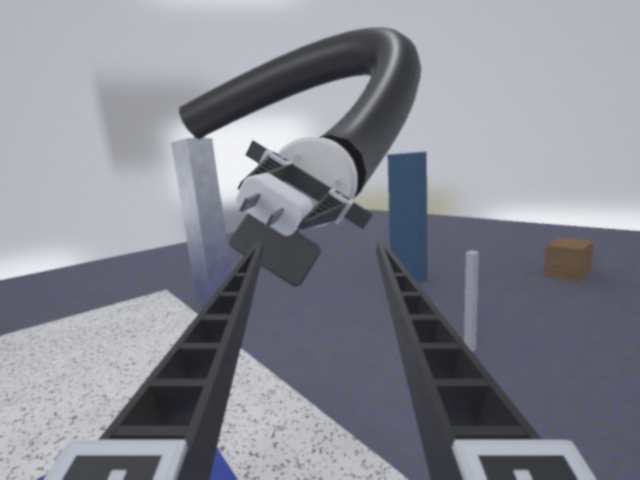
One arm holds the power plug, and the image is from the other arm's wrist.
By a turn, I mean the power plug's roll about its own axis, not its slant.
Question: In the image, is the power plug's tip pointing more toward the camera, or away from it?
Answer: Toward

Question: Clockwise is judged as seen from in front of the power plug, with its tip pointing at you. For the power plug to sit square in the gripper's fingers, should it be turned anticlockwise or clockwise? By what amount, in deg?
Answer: 0°
